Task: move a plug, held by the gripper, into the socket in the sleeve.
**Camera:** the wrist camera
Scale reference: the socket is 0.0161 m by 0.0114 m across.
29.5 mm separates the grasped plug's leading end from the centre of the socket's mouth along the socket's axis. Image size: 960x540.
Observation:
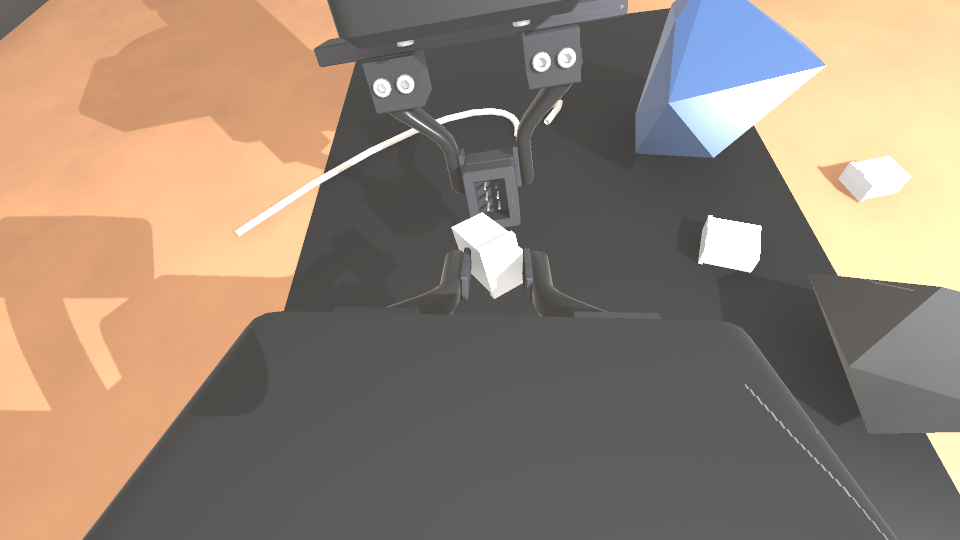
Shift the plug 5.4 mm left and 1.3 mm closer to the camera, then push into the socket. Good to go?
Not yet. That move goes the wrong way. Swing the plug's tail end 29° left and 5° farther from the camera, pivoting on its leading end. Turn it 6° clockwise, as seen from its tail end. Move the plug 5.4 mm right and 1.3 mm closer to the camera. Then guide it straight in.

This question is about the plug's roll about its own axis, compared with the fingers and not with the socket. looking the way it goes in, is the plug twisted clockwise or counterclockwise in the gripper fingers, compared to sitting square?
counterclockwise

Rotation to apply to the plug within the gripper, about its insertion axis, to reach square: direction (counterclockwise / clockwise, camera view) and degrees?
clockwise, 16°

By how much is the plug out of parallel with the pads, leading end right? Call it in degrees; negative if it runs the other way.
-30

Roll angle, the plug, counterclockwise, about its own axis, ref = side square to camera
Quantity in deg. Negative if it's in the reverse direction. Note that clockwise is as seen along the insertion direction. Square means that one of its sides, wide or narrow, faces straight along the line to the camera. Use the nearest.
-26
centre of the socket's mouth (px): [492, 200]
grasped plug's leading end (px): [473, 240]
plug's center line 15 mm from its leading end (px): [495, 259]
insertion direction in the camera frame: [0.03, -0.52, 0.85]
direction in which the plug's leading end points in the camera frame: [-0.47, -0.43, 0.77]
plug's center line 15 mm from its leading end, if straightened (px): [470, 264]
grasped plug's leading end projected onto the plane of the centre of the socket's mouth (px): [477, 202]
